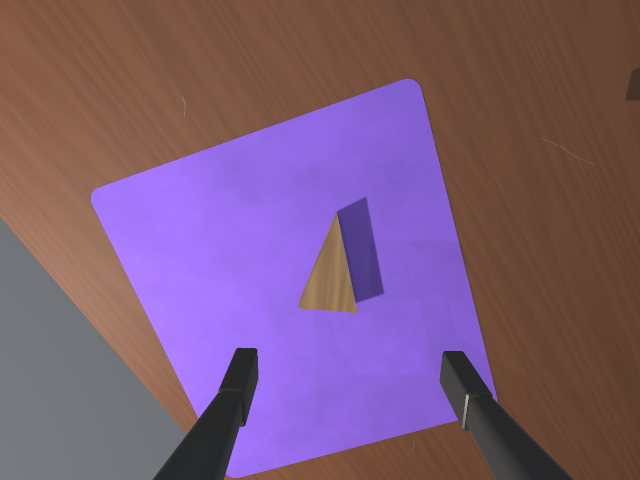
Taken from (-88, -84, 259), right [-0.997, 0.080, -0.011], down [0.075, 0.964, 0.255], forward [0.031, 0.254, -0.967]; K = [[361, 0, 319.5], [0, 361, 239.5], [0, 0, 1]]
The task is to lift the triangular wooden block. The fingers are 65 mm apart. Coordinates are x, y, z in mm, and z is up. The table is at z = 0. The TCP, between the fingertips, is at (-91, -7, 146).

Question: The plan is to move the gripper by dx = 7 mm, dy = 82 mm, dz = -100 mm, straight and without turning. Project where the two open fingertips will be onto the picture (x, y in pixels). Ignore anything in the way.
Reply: (289, 384) and (384, 385)

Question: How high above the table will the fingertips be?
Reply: 46 mm

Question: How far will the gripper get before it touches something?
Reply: All the way

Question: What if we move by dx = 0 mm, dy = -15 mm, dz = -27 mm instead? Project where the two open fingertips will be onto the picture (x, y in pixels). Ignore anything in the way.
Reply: (265, 294) and (420, 296)

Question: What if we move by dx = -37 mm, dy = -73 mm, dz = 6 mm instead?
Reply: (350, 145) and (577, 148)
